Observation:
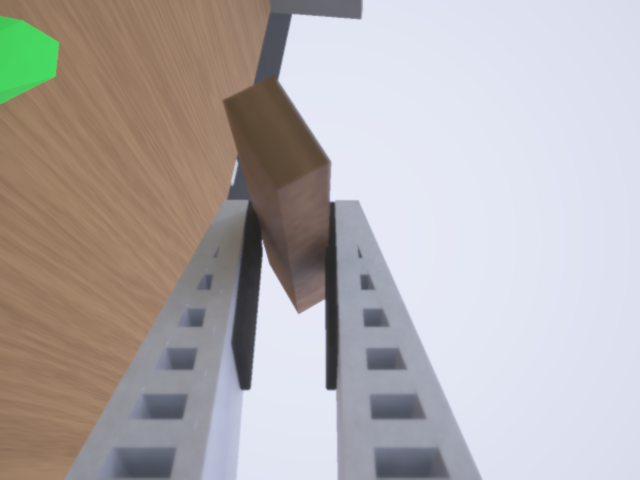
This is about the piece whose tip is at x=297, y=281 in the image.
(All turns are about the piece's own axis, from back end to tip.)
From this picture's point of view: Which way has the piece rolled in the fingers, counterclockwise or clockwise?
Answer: Counterclockwise
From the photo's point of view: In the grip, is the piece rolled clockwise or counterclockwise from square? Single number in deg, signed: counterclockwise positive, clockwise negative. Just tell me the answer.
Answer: 30
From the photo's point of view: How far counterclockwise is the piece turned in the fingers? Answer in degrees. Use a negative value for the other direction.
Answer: 30
